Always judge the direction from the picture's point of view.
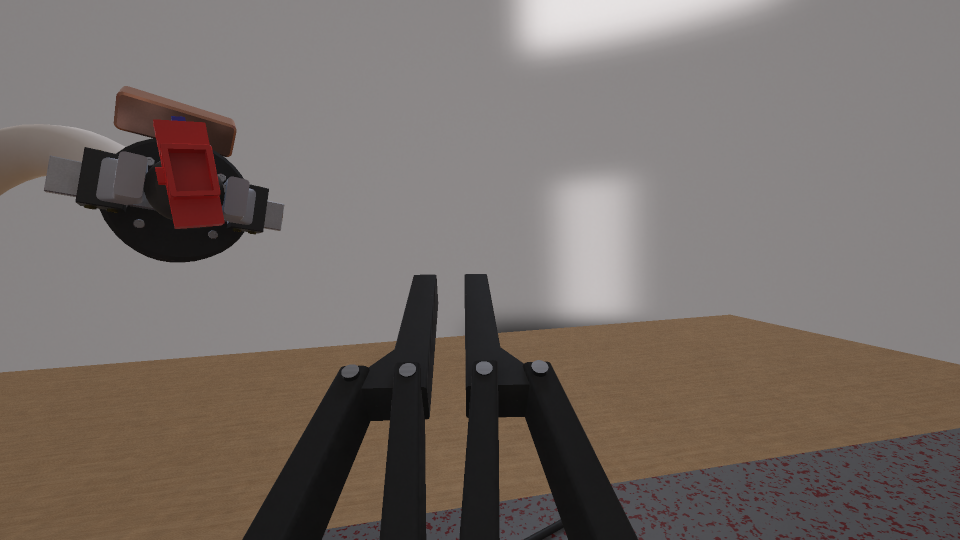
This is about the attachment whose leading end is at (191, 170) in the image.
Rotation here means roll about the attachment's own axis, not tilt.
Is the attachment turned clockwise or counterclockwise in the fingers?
Counterclockwise
